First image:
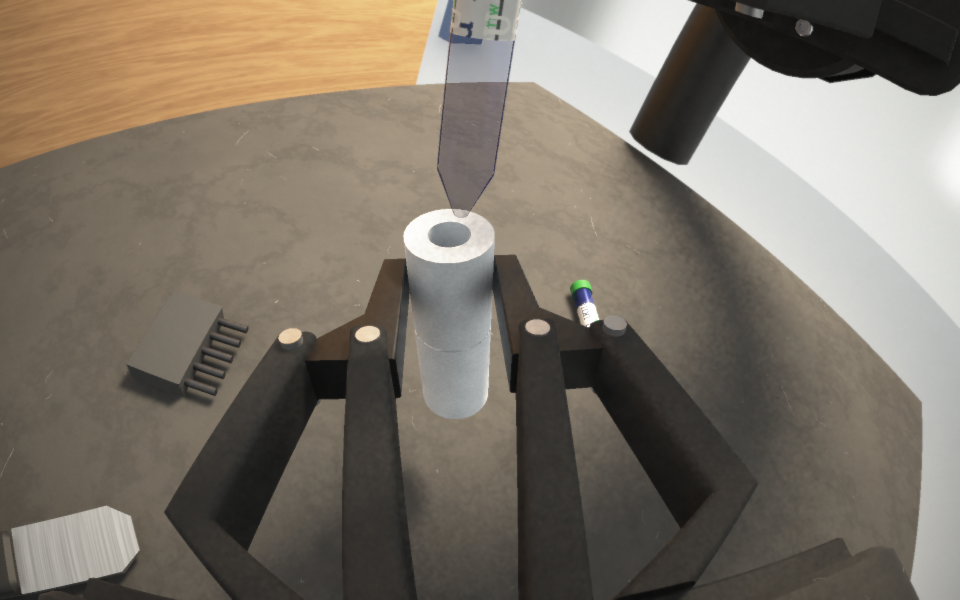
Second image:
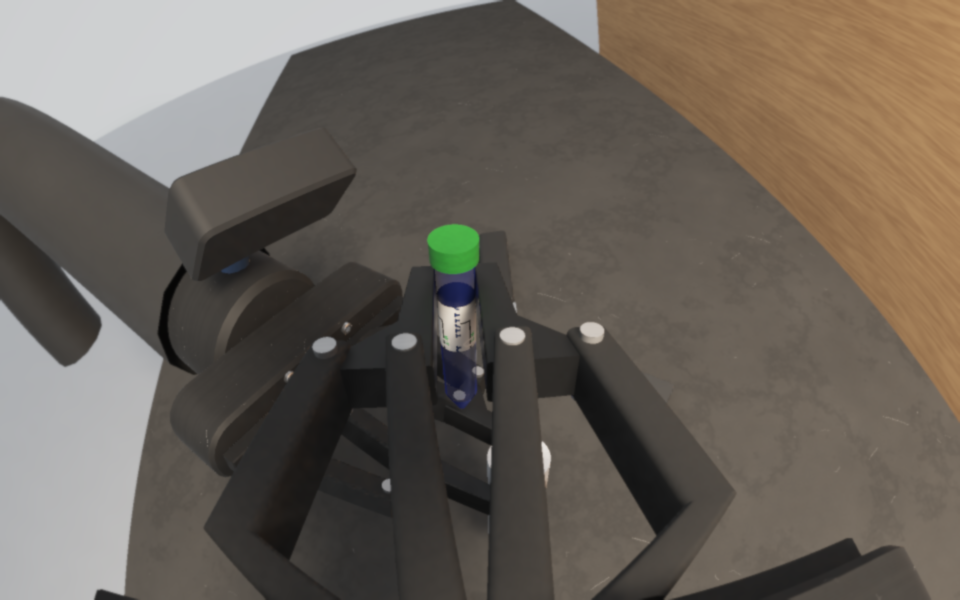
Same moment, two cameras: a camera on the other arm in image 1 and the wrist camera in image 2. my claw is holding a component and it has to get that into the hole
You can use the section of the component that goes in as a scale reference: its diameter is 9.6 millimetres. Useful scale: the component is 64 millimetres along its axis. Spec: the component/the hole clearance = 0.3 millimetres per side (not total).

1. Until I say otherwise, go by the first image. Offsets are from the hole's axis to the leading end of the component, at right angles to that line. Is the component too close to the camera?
Yes.
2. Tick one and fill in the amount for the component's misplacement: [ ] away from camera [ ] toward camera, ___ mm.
Toward camera, 19.5 mm
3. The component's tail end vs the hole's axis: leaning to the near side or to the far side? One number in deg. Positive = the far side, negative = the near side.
+4
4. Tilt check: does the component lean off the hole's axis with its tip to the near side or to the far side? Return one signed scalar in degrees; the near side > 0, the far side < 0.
+4
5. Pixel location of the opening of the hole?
(449,234)
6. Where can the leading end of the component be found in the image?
(460,214)
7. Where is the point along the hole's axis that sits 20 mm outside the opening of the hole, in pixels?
(447,156)
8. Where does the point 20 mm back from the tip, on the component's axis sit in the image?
(473,104)
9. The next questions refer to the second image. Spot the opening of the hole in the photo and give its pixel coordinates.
(519,457)
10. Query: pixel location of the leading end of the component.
(462,405)
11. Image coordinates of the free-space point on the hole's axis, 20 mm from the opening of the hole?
(521,418)
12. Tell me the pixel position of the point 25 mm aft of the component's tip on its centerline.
(459,353)
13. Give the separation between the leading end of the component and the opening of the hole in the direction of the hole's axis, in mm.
18.4
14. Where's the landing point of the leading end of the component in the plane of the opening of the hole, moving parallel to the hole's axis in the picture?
(464,441)
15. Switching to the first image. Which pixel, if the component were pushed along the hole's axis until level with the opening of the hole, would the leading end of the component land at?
(461,291)
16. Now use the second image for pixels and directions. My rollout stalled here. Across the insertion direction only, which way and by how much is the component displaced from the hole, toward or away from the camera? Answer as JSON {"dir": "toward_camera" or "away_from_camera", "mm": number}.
{"dir": "away_from_camera", "mm": 6.9}
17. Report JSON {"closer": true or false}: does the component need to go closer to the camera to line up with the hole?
{"closer": true}
